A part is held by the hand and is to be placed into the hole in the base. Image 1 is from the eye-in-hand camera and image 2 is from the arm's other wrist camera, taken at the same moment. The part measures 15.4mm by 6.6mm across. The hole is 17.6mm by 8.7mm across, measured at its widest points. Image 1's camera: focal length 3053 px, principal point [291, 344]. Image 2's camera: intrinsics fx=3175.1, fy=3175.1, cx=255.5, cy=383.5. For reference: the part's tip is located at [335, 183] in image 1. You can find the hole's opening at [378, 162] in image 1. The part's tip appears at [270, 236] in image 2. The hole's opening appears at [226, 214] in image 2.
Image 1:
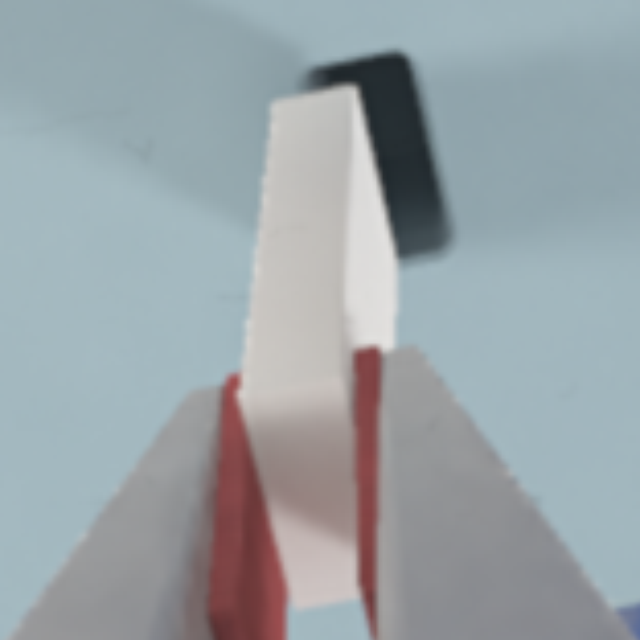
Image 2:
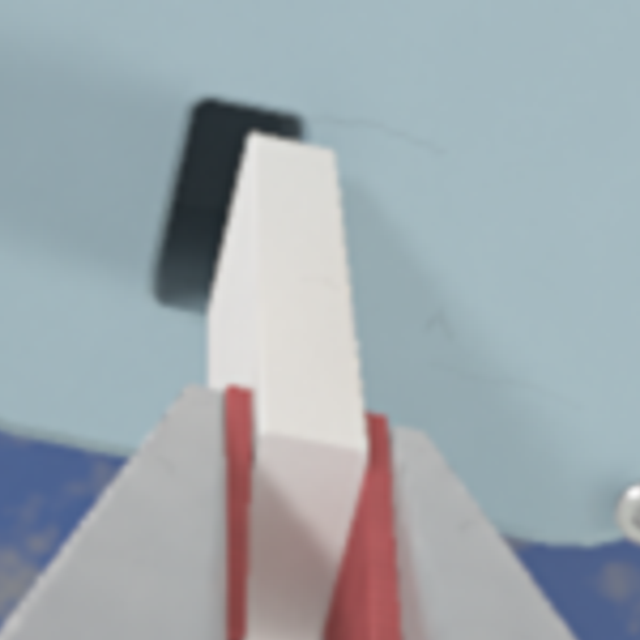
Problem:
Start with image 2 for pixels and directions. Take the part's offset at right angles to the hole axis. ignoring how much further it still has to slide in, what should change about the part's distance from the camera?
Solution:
make it closer
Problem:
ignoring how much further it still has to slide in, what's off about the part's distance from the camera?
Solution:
it's too far
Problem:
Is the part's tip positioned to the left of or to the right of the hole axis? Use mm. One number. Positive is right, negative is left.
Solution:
3
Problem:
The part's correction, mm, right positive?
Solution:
-3 mm
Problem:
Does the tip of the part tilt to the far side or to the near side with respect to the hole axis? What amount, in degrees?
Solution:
0°
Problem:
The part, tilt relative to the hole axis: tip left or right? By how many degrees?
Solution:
1° left
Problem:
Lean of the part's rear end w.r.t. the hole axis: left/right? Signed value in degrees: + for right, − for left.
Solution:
1
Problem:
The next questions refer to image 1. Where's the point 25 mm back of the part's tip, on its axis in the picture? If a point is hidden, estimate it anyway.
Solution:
[328, 307]
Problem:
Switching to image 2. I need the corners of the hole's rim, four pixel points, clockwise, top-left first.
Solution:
[195, 96], [306, 120], [257, 329], [148, 306]
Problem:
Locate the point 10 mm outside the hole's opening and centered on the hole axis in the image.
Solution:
[224, 260]
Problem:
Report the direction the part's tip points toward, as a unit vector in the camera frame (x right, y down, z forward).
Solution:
[-0.01, -0.39, 0.92]
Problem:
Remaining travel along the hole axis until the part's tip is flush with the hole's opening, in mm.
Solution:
3 mm
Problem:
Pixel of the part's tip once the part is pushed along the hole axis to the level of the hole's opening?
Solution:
[271, 224]
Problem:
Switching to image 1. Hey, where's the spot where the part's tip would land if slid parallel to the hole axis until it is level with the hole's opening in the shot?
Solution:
[335, 171]
